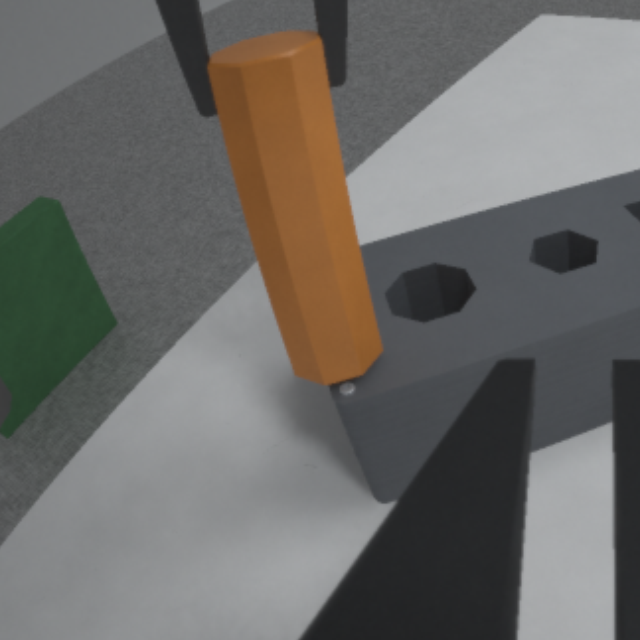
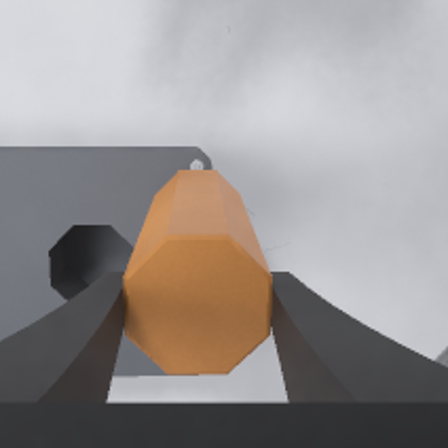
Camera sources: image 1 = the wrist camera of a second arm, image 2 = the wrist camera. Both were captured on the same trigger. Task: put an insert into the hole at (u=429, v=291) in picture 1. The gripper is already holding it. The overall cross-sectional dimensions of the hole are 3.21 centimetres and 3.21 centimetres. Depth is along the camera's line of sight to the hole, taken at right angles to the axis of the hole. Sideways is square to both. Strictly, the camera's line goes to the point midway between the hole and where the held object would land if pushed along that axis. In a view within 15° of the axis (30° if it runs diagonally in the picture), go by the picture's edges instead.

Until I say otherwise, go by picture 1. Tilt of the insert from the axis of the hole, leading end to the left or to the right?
left
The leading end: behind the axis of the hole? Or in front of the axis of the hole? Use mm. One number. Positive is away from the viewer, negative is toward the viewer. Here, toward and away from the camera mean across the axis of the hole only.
-23.3
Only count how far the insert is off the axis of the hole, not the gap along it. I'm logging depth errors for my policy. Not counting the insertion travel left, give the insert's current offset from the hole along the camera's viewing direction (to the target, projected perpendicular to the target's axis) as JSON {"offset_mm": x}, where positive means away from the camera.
{"offset_mm": -23.3}
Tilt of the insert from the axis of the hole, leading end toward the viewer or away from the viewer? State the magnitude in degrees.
toward, 3°
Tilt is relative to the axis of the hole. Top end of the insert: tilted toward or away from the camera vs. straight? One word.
away
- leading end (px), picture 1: (336, 353)
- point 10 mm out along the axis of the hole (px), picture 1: (425, 269)
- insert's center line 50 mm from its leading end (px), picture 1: (301, 222)
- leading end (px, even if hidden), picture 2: (197, 211)
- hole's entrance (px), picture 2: (93, 267)
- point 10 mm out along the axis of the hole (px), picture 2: (89, 274)
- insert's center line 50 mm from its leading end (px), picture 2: (197, 244)
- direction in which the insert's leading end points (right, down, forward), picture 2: [0.00, -0.26, 0.97]
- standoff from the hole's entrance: 2.8 mm
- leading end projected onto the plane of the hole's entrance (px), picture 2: (197, 210)
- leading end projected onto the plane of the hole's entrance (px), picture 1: (338, 359)
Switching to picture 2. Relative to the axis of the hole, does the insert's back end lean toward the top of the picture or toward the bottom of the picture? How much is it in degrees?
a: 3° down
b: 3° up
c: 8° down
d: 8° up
a
